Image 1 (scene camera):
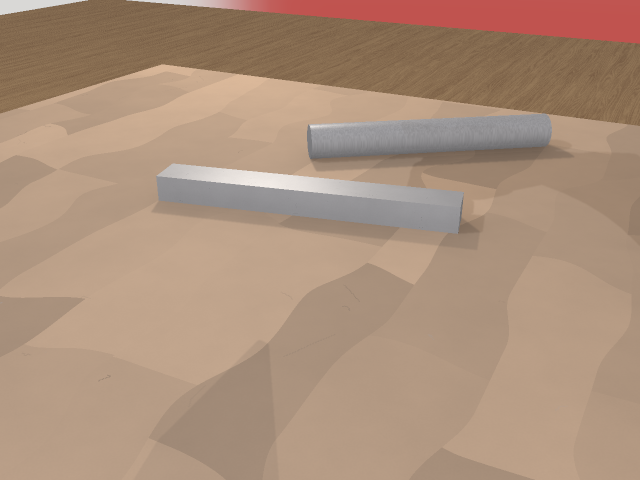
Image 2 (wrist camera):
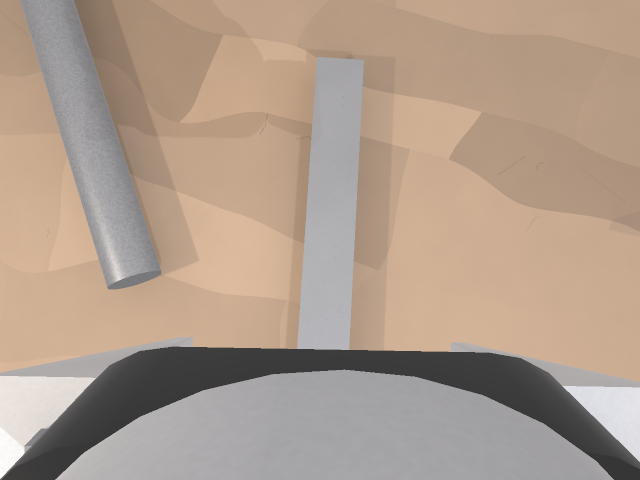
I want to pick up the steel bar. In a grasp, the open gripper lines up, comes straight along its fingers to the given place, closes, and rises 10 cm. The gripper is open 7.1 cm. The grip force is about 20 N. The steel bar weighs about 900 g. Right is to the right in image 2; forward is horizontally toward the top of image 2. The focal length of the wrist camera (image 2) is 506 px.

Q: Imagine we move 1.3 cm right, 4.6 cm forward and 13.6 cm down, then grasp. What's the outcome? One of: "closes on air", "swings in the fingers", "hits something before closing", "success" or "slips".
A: success

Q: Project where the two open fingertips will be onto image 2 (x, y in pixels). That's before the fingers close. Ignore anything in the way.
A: (276, 248) and (404, 251)

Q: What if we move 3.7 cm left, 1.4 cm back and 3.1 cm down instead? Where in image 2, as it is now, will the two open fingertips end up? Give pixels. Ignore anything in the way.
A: (100, 382) and (315, 386)

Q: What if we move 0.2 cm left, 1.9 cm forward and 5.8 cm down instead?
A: (224, 287) and (404, 291)

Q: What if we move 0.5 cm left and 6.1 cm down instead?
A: (216, 336) and (396, 340)

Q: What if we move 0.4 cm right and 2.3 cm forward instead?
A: (210, 258) and (460, 264)

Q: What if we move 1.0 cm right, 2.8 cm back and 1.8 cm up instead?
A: (212, 468) and (517, 473)

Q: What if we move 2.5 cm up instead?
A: (167, 347) and (479, 353)

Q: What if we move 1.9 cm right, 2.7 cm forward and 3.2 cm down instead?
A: (272, 260) and (476, 265)

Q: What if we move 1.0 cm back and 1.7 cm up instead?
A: (174, 388) and (471, 393)
